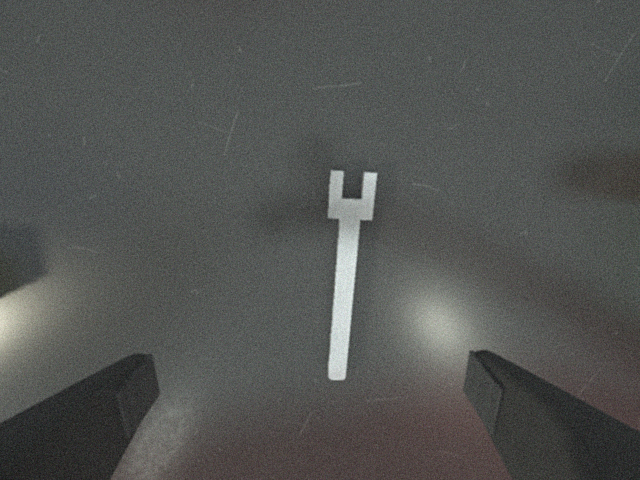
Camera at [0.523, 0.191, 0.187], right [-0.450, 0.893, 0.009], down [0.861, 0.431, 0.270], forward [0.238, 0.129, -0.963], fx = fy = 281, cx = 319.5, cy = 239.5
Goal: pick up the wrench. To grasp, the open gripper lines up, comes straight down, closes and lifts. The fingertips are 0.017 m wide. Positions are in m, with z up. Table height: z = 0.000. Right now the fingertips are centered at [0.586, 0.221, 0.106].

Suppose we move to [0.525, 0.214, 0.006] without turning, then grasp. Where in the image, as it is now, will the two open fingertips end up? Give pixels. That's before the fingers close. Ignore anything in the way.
[264, 181] and [431, 180]

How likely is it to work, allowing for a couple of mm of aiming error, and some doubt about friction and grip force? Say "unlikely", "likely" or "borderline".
borderline
